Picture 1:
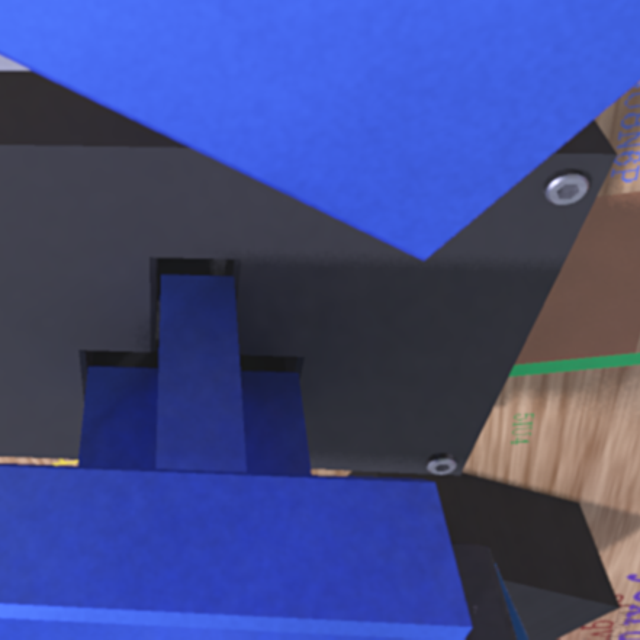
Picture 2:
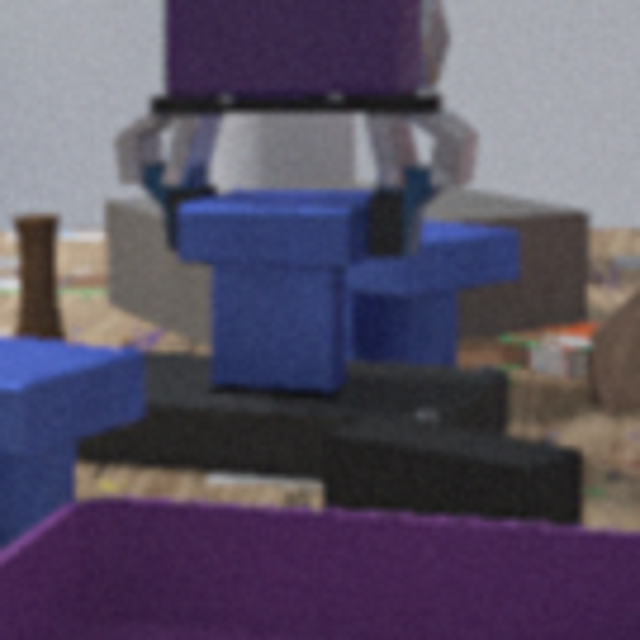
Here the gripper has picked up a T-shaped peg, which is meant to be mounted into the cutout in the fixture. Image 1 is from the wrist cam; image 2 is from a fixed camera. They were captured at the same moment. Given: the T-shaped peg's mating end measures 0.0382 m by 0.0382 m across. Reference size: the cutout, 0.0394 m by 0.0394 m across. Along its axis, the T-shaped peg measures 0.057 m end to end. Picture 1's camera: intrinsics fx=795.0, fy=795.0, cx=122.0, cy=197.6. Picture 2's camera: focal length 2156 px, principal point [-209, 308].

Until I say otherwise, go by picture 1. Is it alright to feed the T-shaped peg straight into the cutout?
Yes. It's lined up and straight, so push it straight in.
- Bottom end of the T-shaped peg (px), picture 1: [193, 345]
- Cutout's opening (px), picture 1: [191, 338]
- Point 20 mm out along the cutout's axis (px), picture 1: [192, 436]
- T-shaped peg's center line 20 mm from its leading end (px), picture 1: [194, 445]
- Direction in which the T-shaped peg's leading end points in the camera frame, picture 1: [0.06, -0.66, 0.75]
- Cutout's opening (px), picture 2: [289, 383]
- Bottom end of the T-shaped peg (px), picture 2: [290, 378]
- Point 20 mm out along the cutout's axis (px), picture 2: [288, 321]
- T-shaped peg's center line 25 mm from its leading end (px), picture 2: [290, 300]
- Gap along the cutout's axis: 1.7 mm
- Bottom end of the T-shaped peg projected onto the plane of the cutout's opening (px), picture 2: [290, 383]
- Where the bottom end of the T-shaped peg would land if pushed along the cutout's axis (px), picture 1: [193, 338]
